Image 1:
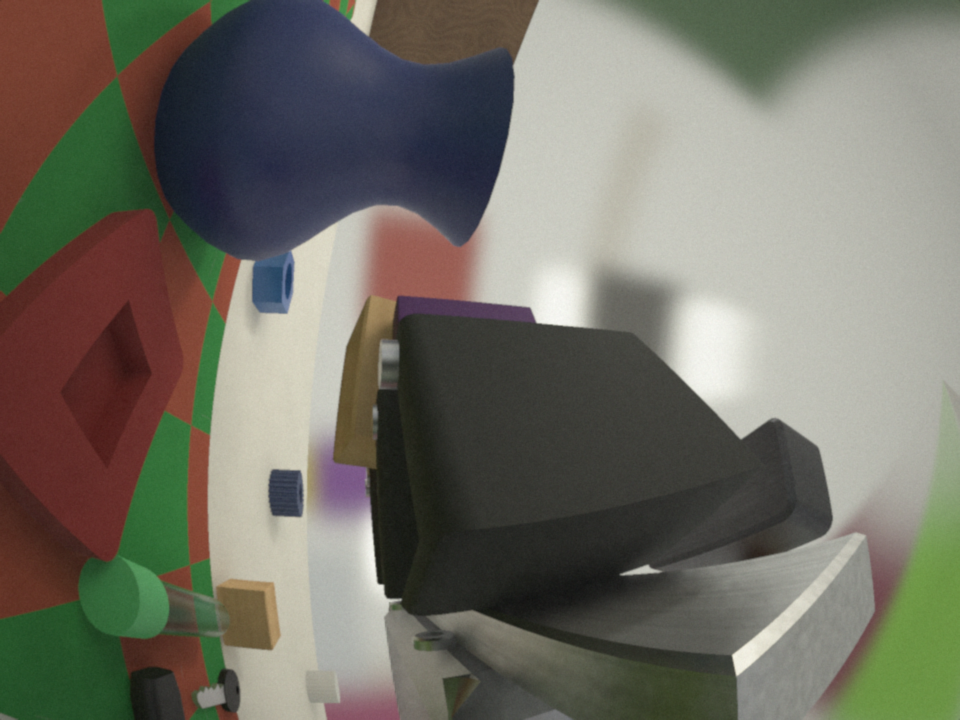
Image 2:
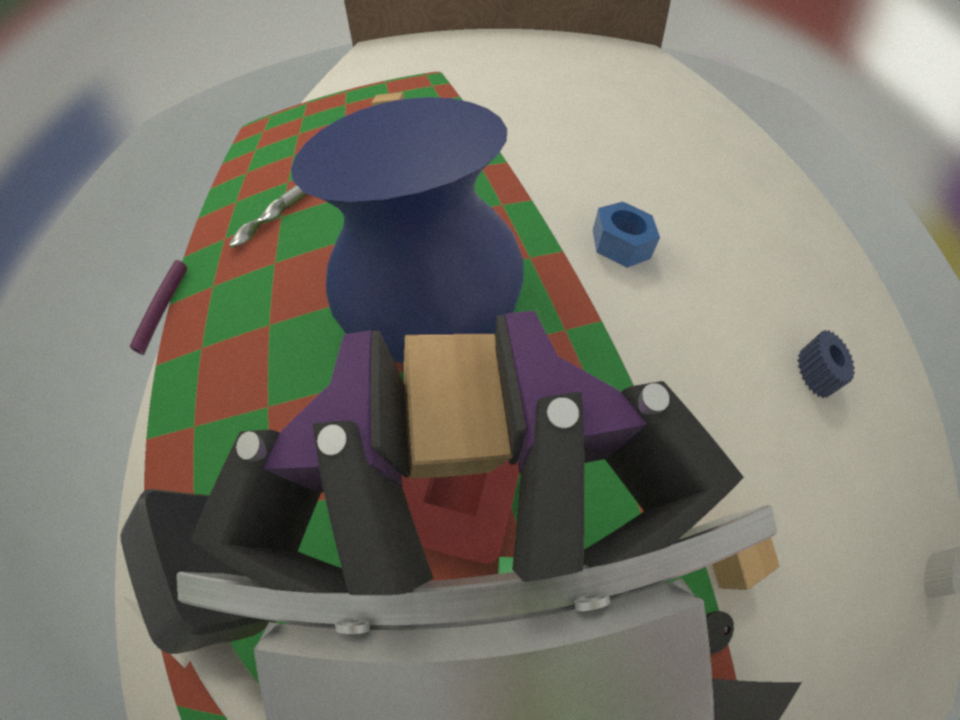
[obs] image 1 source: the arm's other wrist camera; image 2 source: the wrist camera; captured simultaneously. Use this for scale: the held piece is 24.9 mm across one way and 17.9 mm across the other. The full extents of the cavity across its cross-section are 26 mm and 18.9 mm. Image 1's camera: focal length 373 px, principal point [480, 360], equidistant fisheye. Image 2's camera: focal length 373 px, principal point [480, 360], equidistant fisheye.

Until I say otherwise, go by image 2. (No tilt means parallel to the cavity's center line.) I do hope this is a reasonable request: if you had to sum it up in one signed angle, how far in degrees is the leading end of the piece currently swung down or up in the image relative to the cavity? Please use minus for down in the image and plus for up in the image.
+3°
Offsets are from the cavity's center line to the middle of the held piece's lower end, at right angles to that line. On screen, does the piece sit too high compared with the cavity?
Yes
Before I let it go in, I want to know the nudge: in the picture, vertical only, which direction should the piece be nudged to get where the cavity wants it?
Down
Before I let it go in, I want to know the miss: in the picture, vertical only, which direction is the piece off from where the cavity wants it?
Up
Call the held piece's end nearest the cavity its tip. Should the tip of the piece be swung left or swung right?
It should be swung right.
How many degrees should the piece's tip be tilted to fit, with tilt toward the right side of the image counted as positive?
13°
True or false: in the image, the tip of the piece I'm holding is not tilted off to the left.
False
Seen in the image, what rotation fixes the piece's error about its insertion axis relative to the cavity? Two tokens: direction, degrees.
clockwise 21
